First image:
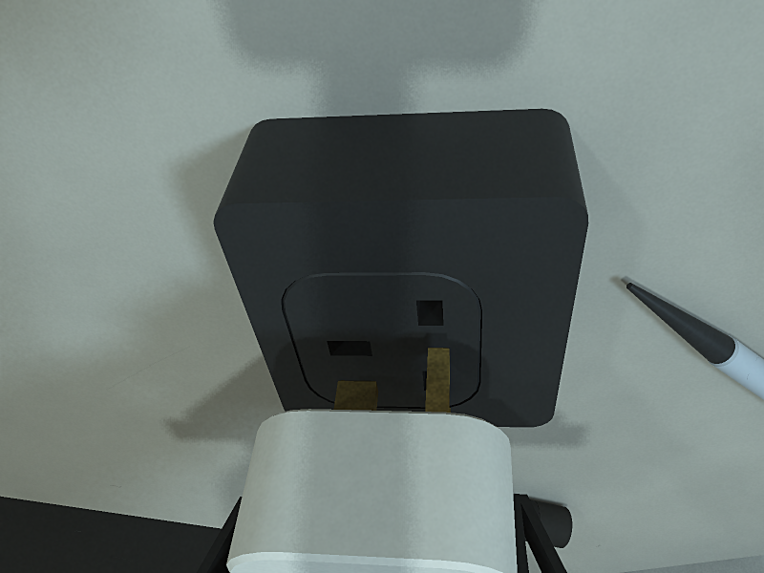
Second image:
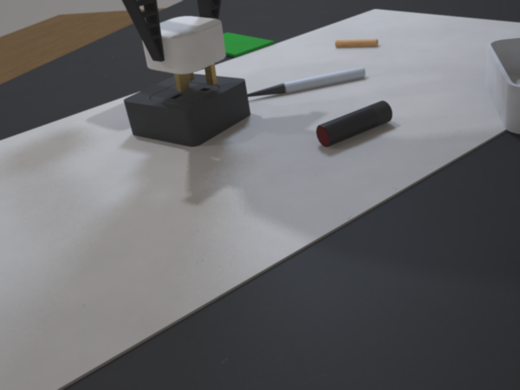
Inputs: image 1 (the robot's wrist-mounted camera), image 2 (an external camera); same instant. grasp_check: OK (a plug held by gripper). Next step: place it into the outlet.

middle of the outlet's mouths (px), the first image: x=386, y=348
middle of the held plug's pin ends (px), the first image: x=394, y=385
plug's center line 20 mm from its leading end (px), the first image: x=386, y=477
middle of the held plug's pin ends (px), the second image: x=191, y=86
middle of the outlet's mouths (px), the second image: x=184, y=92
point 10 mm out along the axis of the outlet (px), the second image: x=181, y=78
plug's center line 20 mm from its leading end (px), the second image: x=186, y=58
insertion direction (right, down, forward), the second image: [0.15, 0.87, 0.48]
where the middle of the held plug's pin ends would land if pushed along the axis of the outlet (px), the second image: x=192, y=92
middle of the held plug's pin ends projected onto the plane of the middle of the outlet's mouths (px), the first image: x=396, y=367
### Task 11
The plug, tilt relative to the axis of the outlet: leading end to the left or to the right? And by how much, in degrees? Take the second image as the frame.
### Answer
2° left
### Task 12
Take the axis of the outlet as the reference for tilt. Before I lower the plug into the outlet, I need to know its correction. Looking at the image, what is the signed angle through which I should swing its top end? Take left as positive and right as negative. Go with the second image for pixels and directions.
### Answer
2°
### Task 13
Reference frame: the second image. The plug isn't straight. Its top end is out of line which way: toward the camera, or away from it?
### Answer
toward
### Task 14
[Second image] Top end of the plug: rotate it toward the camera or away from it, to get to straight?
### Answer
Away
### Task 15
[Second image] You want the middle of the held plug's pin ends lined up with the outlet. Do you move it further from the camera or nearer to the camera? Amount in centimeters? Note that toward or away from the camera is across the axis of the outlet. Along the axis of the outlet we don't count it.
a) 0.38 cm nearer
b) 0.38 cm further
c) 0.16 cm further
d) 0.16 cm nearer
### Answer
b
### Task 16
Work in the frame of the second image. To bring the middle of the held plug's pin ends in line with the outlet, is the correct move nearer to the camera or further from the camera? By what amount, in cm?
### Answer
0.38 cm further
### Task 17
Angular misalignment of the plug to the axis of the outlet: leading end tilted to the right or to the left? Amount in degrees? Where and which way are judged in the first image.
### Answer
1° left
